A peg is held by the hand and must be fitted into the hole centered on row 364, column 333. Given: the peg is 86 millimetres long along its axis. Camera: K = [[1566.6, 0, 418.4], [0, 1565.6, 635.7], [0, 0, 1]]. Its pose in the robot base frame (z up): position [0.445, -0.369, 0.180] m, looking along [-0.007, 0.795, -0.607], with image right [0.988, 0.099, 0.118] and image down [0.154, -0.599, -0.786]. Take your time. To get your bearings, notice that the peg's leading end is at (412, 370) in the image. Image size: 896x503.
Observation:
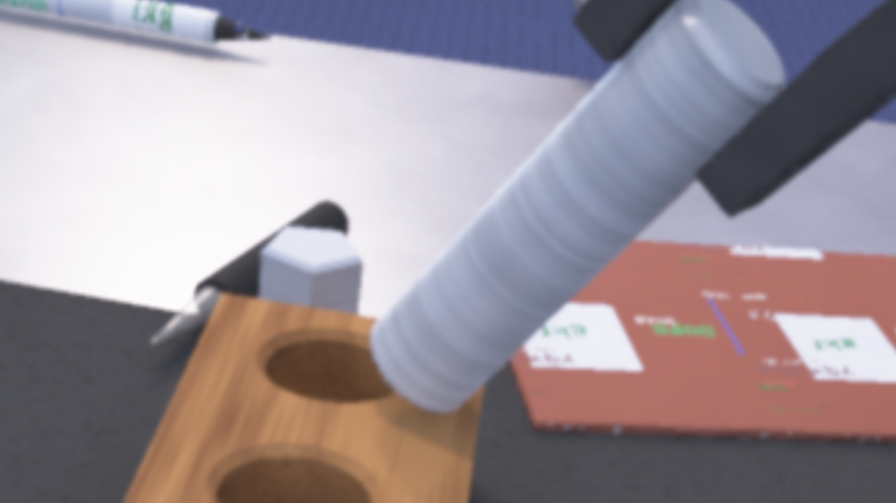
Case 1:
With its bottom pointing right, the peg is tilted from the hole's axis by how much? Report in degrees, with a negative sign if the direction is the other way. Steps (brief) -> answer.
Bottom at (412, 370)
50 mm back along its center line: (587, 193)
If it were straight, that would be at (446, 107)
The difference has a component of 148.8 px right
At about 5.92 px/mm, that's 148.8 / 5.92 = 25.1 mm
Its back end leans asin(25.1 / 50) = 30° that way, so its bottom points left
=> -30
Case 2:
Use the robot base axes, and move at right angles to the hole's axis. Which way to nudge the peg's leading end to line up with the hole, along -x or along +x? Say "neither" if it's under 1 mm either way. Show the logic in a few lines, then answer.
Move right ≈ -15.0 mm, along [1.00, 0.07, 0.00]
Move to the far side ≈ 8.2 mm, along [-0.07, 1.00, 0.00]
x: -15.0 × 1.0 + 8.2 × -0.07 = -15.6 mm
=> -x
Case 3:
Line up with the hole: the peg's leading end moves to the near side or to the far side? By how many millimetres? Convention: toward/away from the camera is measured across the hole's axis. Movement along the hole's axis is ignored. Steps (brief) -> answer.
Bottom at (412, 370), hole at (333, 364)
Gap along the axis ≈ 5.0 mm
Pushed straight in, it lands at (409, 393)
Its miss has a component of 20.5 px to the near side
Scale that way ≈ 2.5 px/mm
Offset = 20.5 / 2.5 = 8.2 mm
=> Far side, 8.2 mm
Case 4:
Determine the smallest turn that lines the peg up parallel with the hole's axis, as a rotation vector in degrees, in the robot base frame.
[-10, -31, 0]
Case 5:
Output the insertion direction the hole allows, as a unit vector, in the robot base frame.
[0.00, 0.00, -1.00]
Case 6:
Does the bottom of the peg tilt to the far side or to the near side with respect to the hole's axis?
Far side
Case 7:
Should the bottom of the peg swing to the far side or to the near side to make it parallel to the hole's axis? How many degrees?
Near side, 13°
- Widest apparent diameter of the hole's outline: 137 px
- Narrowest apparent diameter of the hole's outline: 65 px
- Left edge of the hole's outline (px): (265, 355)
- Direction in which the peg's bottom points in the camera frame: [-0.59, 0.49, 0.64]
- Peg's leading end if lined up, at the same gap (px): (336, 340)
